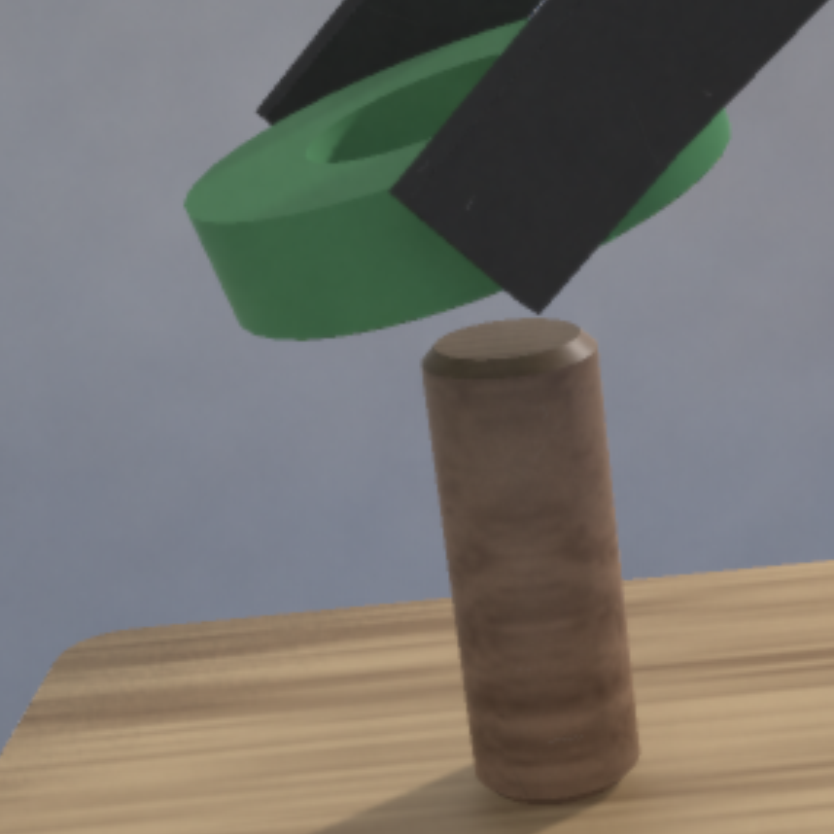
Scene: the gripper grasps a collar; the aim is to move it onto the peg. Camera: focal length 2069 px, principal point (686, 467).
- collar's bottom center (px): (482, 215)
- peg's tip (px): (507, 338)
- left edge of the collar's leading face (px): (237, 308)
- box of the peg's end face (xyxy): [434, 318, 579, 359]
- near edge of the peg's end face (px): (509, 357)
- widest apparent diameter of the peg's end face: 146 px
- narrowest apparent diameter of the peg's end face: 38 px
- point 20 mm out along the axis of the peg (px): (489, 184)
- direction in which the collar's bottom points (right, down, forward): [0.33, 0.86, 0.40]

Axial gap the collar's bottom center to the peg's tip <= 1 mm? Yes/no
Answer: no
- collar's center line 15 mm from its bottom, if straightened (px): (468, 96)
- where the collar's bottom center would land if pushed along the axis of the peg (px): (497, 340)

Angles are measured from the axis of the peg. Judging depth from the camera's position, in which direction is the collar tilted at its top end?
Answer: Toward the camera's position

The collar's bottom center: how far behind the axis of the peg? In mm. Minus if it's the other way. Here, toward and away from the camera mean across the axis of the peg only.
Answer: 0

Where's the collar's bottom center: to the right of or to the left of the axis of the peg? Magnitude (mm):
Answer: left, 1 mm

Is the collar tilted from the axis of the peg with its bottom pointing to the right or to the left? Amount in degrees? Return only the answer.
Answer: right, 15°
